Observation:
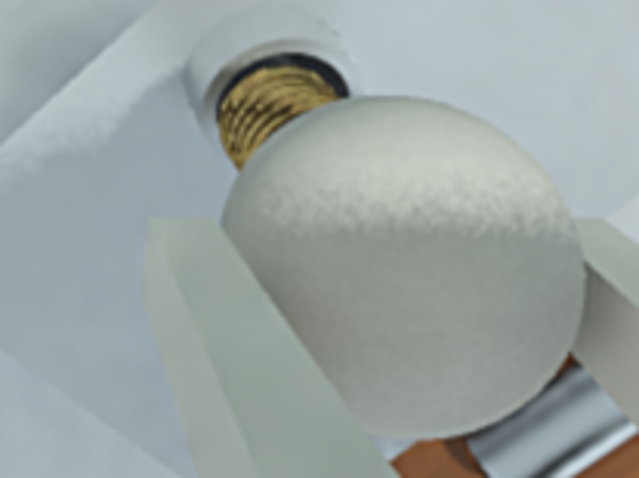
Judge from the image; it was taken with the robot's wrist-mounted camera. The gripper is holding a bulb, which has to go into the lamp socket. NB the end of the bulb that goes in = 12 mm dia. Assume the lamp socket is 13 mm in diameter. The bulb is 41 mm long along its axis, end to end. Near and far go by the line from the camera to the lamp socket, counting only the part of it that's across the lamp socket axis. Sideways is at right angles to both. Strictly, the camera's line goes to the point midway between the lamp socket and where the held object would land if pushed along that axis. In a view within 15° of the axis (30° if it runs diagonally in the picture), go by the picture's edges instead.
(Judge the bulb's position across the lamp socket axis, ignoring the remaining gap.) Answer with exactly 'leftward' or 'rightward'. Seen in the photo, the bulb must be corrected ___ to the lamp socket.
rightward
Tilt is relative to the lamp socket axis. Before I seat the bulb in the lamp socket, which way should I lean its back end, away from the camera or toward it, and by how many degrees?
Away from the camera, by 5.6 degrees.
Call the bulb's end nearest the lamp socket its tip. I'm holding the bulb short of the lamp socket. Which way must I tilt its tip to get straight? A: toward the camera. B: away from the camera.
A
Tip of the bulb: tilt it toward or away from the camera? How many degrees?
Toward, 5.6°
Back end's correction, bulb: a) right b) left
b
